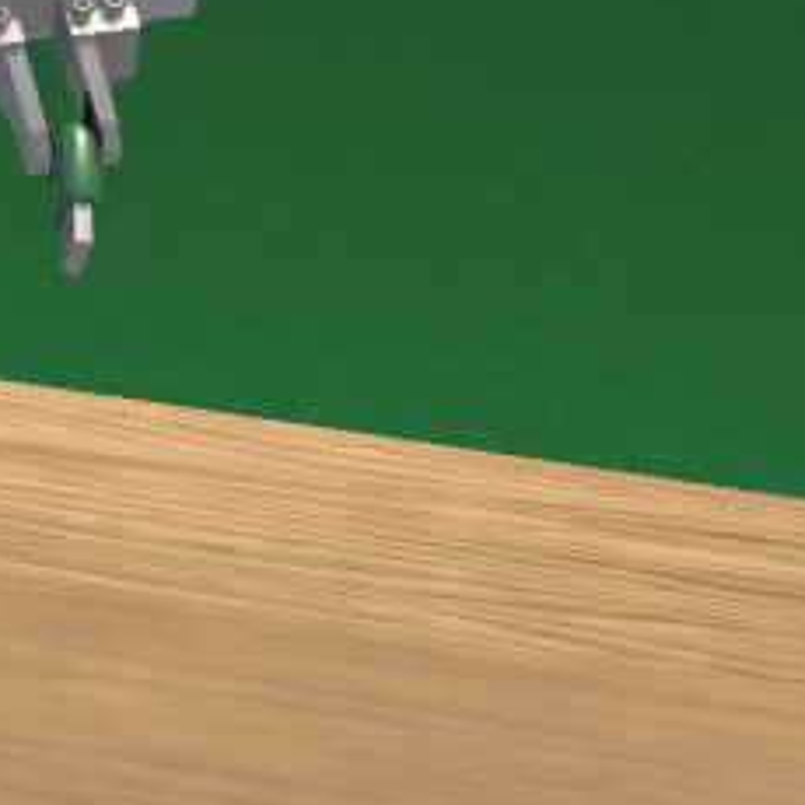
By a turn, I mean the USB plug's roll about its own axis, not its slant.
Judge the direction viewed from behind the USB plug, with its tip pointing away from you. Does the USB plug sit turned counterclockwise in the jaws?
yes

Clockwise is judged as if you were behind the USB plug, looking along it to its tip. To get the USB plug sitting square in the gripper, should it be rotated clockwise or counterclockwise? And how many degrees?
clockwise, 9.9 deg
